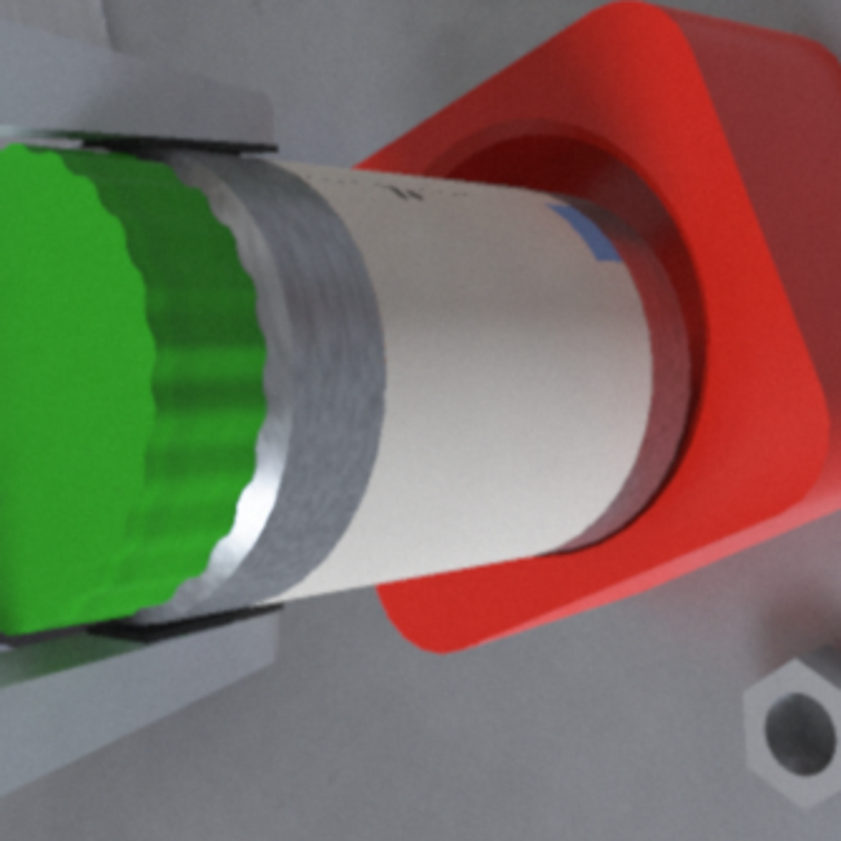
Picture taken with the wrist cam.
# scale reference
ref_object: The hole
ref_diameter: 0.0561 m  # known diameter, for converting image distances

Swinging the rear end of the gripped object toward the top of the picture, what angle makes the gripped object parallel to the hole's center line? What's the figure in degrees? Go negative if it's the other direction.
-3

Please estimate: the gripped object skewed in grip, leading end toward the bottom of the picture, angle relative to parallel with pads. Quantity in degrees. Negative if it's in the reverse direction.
3

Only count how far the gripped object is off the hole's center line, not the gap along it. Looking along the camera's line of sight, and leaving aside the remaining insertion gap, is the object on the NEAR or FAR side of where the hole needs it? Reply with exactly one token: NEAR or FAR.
NEAR

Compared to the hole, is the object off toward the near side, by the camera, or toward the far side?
Toward the near side, 5.0 mm.
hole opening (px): [527, 337]
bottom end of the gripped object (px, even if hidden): [553, 370]
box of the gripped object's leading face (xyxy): [433, 210, 685, 532]
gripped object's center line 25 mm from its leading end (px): [421, 374]
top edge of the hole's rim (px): [509, 135]
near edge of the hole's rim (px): [695, 319]
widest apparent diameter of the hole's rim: 408 px
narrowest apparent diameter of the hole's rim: 317 px
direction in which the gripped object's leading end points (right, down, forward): [0.51, 0.05, 0.86]
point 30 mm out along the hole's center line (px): [365, 350]
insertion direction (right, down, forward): [0.50, 0.00, 0.86]
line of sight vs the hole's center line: 40°
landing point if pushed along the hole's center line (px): [559, 369]
